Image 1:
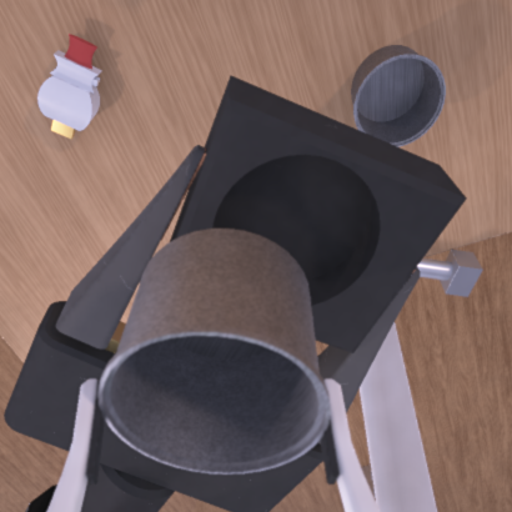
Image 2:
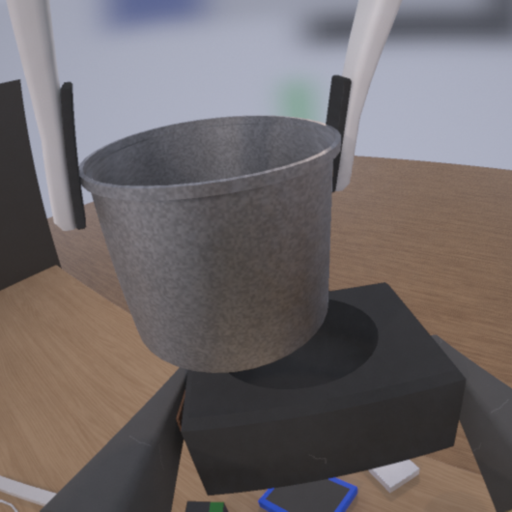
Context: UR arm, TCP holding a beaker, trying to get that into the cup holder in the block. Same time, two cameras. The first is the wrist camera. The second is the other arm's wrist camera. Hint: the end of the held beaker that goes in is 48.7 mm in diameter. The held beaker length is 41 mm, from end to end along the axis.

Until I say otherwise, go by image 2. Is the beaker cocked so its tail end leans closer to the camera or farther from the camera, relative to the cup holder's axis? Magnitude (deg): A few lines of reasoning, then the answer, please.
Leading end at (230,302)
30 mm back along its center line: (213,189)
If it were straight, that would be at (212,184)
The difference has a component of 4.1 px closer to the camera
At about 0.93 px/mm, that's 4.1 / 0.93 = 4.4 mm
Its tail end leans asin(4.4 / 30) = 8° that way, so its leading end points farther from the camera
Answer: closer, 8 degrees
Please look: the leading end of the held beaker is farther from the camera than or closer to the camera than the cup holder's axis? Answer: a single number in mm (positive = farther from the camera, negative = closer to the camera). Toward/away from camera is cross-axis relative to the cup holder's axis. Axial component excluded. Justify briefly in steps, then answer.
Image 2: leading end at (230,302), cup holder at (295,336)
Image 1: leading end at (223,301), cup holder at (294,239)
Let g be the gap along the axis, d the offset away from image 2's camera, and s the offset to the right in image 2
s ≈ -16.5 mm
In image 2 it looks 9.9 mm out along the axis: 0.84 g + 0.54 d + 0.04 s = 9.9
In image 1 it looks 13.0 mm out along the axis: 0.45 g - 0.72 d + 0.52 s = 13.0
Solving: g = 22.7 mm, d = -15.8 mm
Answer: -15.8
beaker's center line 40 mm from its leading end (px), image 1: (212,411)
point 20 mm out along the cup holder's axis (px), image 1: (299,271)
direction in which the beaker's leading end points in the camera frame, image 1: [0.10, -0.74, 0.66]
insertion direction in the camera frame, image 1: [0.07, -0.64, 0.76]
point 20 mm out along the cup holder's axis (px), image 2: (289,278)
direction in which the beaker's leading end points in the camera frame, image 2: [0.02, 0.89, 0.45]
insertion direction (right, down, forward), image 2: [0.07, 0.94, 0.32]
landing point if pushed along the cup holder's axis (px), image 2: (244,373)
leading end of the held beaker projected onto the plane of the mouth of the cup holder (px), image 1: (225,262)
